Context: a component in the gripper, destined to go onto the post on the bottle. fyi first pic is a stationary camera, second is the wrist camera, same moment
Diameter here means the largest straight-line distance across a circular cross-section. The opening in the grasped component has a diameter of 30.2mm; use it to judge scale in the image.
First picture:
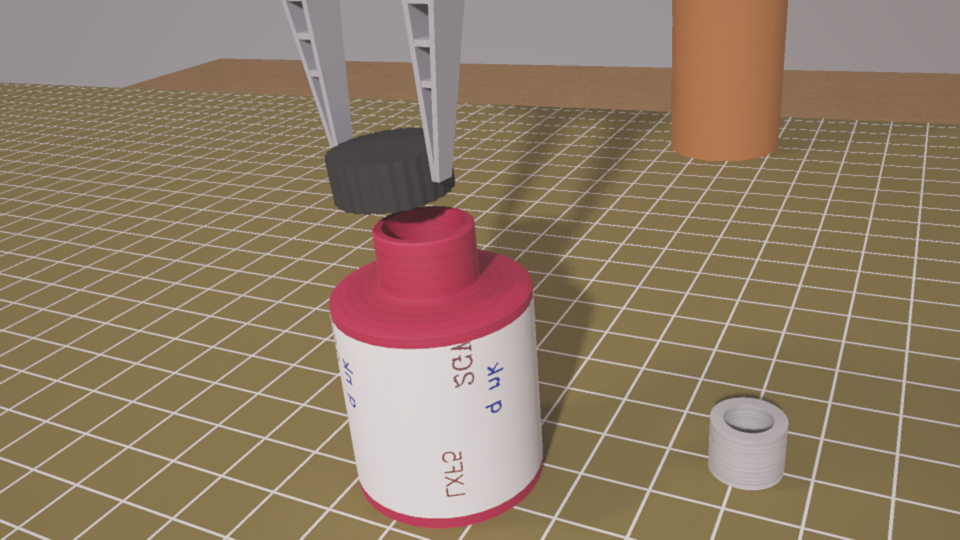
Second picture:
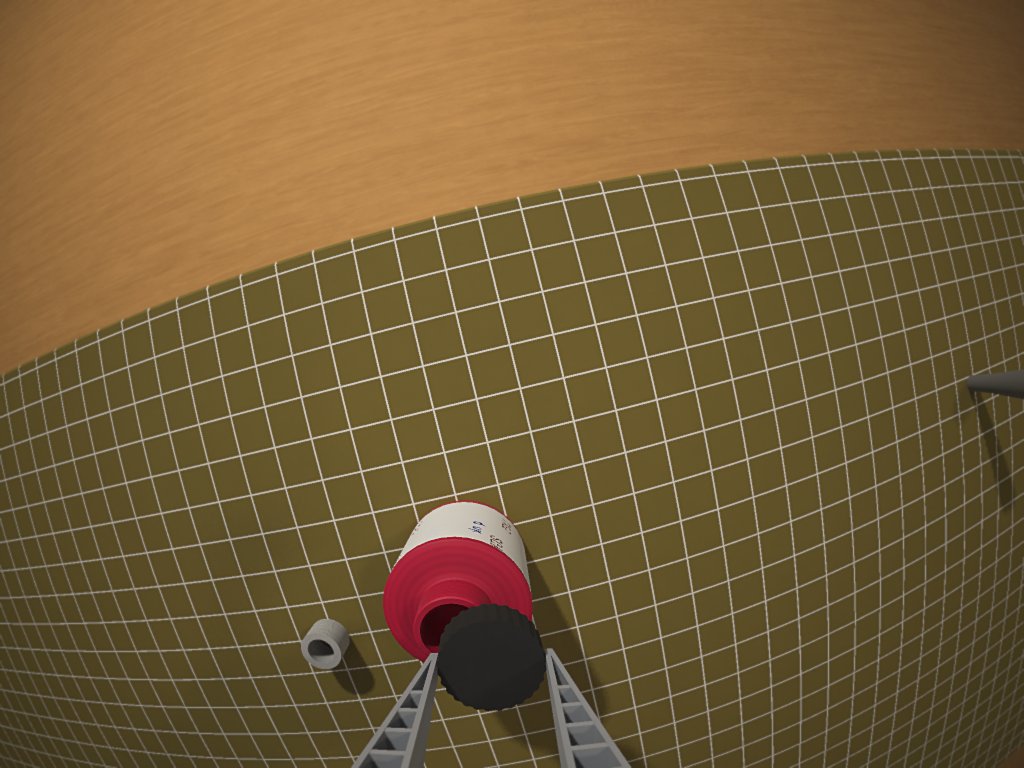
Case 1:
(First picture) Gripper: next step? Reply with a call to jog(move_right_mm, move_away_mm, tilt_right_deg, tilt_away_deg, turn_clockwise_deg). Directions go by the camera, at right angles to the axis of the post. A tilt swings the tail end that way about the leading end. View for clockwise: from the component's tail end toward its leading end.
jog(7.0, -12.1, 3, 0, 0)
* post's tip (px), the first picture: [423, 223]
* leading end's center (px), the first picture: [395, 191]
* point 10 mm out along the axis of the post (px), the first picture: [419, 190]
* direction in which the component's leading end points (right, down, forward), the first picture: [0.14, 0.90, 0.42]
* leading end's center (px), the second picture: [490, 648]
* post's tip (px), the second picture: [452, 632]
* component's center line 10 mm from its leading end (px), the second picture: [491, 662]
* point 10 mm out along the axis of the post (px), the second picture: [450, 645]
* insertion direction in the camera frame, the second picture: [-0.03, -0.01, 1.00]
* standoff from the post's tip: 6 mm
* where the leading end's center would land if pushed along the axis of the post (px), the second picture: [490, 640]
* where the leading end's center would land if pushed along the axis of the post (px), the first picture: [397, 211]

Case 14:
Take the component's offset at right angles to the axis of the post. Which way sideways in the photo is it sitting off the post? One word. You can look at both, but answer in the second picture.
right
